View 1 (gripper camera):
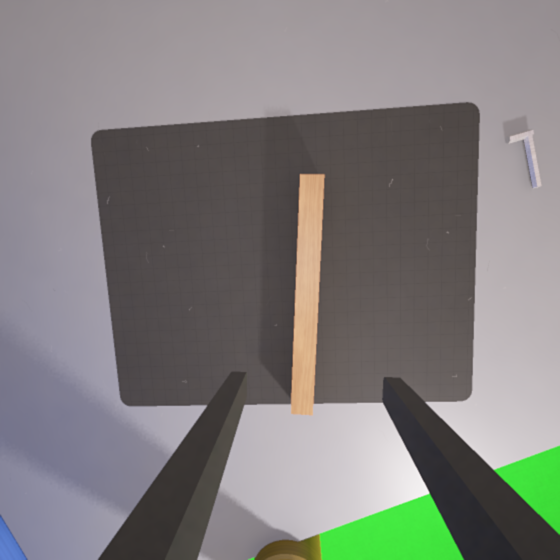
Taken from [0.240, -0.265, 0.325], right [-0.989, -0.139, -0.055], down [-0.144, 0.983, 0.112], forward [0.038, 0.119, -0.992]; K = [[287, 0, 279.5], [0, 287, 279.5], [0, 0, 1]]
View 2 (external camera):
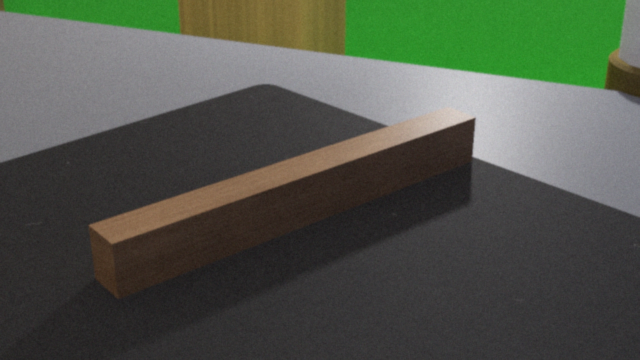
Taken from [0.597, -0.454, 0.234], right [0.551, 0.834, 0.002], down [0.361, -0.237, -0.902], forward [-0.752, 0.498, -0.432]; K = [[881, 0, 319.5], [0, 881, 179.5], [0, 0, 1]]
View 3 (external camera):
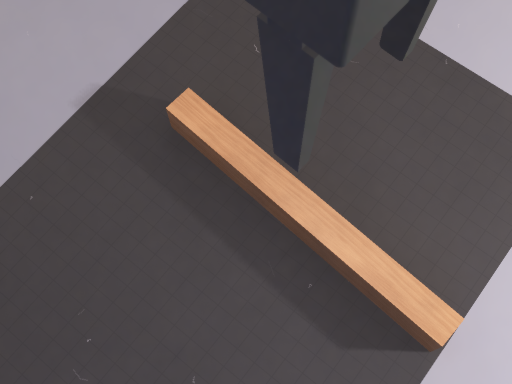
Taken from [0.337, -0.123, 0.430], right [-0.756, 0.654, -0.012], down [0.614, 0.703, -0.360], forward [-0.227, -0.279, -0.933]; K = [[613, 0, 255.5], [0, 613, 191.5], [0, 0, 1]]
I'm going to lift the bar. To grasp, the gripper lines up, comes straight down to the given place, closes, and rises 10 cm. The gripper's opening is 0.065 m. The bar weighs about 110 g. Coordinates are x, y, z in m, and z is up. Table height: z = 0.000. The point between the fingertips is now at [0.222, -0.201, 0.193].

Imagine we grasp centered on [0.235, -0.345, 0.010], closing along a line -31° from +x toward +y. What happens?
A finger catches its edge, and pushes it aside.
